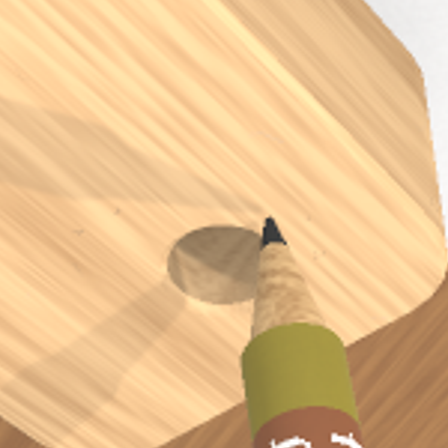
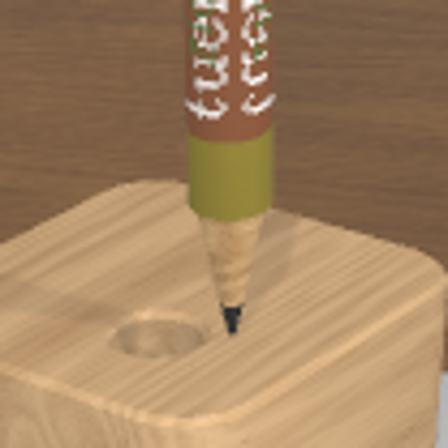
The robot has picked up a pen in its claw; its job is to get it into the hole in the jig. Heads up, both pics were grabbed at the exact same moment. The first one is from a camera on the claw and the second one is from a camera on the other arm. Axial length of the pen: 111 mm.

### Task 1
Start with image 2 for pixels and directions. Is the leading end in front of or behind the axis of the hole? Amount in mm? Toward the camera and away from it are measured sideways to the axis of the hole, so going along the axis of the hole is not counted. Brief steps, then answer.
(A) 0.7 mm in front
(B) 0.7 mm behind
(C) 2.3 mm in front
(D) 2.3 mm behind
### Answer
Image 2: leading end at (231, 332), hole at (157, 333)
Image 1: leading end at (269, 220), hole at (223, 272)
Let g be the gap along the axis, d the offset away from image 2's camera, and s the offset to the right in image 2
s ≈ 8.5 mm
In image 2 it looks -0.1 mm out along the axis: 0.9 g + 0.44 d - 0.01 s = -0.1
In image 1 it looks 4.3 mm across the axis (right is positive): -0.97 d + 0.24 s = 4.3
Solving: g = 1.1 mm, d = -2.3 mm
Final answer: C
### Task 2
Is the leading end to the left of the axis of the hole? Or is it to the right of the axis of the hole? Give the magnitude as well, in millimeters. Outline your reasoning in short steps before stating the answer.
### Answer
Leading end at (231, 332), hole at (157, 333)
Gap along the axis ≈ 1.1 mm
Pushed straight in, it lands at (231, 341)
Its miss has a component of 74.8 px to the right
Scale that way ≈ 8.75 px/mm
Offset = 74.8 / 8.75 = 8.5 mm
Final answer: 8.5 mm right
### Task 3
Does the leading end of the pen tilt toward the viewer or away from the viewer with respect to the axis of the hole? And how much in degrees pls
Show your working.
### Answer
If it were straight, the pen would be seen about 64° from end-on
It's seen about 58° from end-on
Its rear end leans 64 - 58 = 6° toward the viewer, so its leading end points away from the viewer
Final answer: 6° away
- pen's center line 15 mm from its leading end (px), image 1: (290, 342)
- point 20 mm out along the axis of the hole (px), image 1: (225, 429)
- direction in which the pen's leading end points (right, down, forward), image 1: [-0.20, -0.78, 0.59]
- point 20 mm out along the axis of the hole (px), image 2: (156, 167)
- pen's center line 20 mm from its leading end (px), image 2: (230, 173)
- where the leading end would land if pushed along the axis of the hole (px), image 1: (268, 212)
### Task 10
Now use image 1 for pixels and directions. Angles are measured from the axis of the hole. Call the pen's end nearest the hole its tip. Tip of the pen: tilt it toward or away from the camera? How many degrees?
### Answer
Away, 3°
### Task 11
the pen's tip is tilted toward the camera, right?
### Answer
yes
